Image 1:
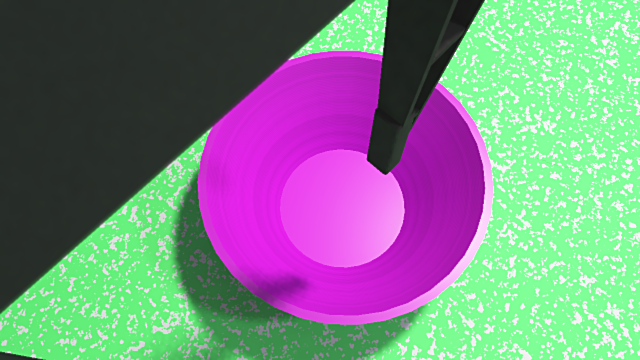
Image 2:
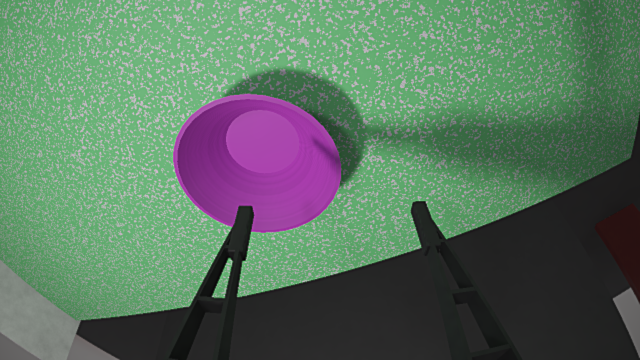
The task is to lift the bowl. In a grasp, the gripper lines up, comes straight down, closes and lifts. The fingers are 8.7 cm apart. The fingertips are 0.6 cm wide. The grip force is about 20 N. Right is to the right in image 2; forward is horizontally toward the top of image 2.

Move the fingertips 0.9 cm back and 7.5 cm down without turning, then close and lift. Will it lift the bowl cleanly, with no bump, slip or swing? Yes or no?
No
